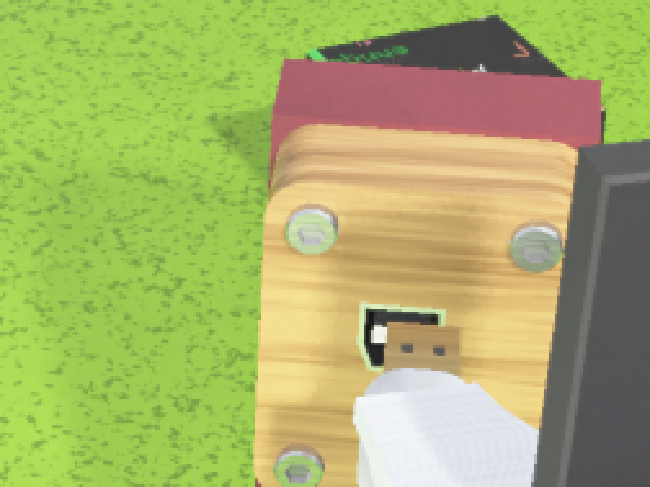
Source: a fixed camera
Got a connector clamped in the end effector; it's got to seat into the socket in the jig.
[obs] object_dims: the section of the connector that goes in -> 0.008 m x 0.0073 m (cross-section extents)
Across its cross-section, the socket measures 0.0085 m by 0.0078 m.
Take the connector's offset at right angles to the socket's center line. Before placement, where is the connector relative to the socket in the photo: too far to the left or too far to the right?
It's too far to the right.
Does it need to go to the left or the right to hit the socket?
left
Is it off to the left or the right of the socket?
right
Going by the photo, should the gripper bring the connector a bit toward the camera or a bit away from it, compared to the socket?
A bit away from the camera, 6.3 mm.
